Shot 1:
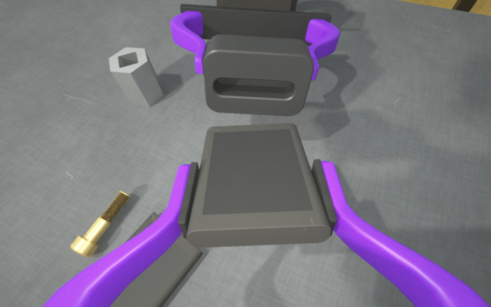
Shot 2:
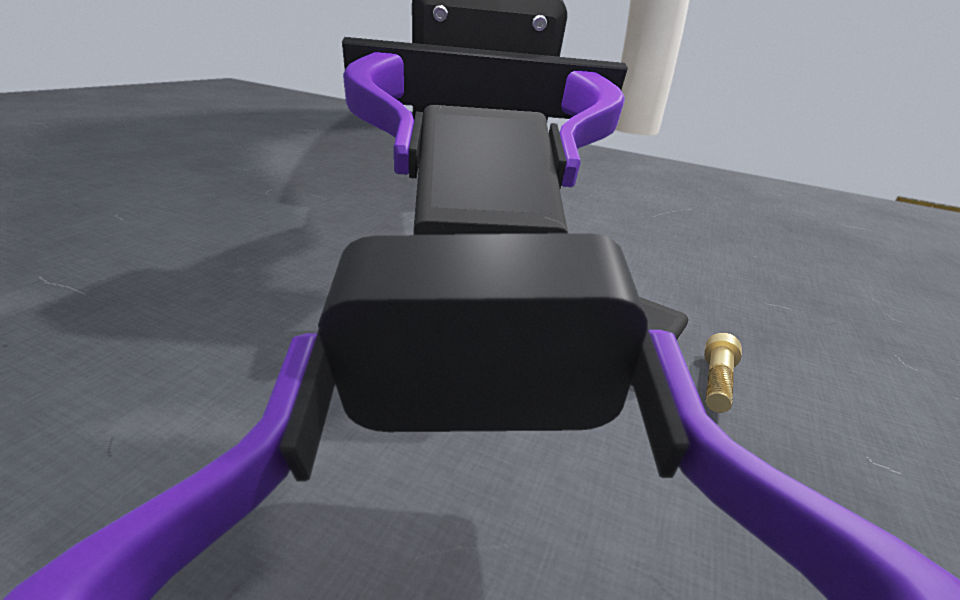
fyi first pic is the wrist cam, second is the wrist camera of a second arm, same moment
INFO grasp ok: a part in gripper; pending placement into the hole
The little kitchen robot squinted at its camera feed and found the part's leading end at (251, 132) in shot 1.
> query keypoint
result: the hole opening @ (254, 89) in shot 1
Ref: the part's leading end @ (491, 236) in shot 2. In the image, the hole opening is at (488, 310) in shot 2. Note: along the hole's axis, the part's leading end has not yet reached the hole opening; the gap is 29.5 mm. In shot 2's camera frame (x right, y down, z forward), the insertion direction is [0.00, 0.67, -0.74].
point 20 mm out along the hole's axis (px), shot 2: (486, 251)
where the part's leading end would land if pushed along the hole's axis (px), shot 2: (494, 319)
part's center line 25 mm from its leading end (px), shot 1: (254, 171)
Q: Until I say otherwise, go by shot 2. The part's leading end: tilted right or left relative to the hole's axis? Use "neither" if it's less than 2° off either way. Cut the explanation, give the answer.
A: neither
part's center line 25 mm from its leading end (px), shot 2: (487, 173)
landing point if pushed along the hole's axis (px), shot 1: (251, 93)
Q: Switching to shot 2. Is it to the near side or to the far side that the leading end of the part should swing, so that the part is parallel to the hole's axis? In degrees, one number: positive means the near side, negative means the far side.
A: 9.4
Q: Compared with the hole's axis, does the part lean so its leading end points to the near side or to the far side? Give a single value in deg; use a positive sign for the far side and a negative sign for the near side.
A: 9.4
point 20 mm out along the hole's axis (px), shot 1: (254, 114)
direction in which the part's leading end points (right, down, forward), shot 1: [-0.02, -0.61, 0.80]
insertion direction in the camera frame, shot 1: [0.01, -0.73, 0.69]
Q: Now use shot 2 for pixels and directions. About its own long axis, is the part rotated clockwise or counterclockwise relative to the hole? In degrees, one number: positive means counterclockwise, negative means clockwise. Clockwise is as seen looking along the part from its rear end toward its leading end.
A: 5.7
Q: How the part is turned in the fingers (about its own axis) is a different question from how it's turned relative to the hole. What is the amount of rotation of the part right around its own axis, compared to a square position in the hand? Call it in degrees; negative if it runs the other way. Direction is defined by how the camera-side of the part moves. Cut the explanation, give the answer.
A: 0.1
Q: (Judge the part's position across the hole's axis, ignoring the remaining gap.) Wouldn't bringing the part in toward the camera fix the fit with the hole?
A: Yes
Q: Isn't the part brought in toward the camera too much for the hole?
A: No
